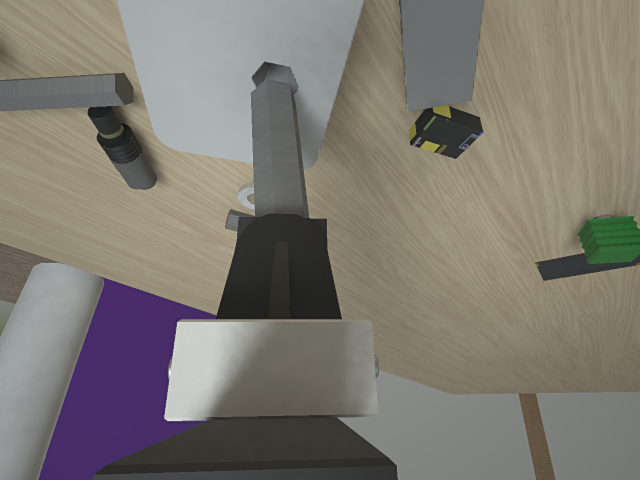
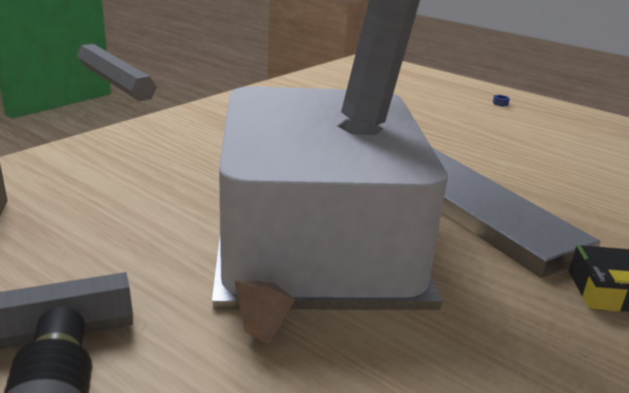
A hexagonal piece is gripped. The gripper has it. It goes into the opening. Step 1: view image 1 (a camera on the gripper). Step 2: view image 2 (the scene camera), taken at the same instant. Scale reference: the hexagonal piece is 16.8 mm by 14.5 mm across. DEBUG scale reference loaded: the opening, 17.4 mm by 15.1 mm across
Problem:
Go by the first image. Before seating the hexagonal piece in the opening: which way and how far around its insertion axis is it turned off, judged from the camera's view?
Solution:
clockwise 7.6°
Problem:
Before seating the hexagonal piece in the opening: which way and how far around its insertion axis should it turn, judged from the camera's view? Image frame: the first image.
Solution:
counterclockwise 7.6°
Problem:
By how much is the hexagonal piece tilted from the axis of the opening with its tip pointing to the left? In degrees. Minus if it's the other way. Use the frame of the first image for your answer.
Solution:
9.1
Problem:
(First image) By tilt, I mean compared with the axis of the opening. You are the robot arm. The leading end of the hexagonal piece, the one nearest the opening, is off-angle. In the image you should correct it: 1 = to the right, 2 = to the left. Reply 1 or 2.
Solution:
1
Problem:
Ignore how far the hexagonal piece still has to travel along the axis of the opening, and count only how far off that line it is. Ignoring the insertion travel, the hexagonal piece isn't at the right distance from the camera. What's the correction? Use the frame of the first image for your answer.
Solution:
Bring it closer to the camera.
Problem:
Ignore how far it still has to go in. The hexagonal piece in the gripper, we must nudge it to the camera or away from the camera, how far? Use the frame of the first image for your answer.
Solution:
To the camera, 2.5 mm.
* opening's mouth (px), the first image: (275, 83)
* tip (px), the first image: (273, 97)
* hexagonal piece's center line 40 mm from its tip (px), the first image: (280, 185)
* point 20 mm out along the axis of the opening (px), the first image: (269, 122)
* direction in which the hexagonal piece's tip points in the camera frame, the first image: [-0.11, -0.88, 0.47]
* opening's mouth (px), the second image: (360, 126)
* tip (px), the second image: (363, 117)
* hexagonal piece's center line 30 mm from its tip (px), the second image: (384, 36)
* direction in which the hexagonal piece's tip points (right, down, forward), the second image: [-0.22, 0.88, 0.43]
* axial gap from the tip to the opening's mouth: 4.7 mm
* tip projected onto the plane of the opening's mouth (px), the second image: (361, 129)
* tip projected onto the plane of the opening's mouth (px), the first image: (275, 89)
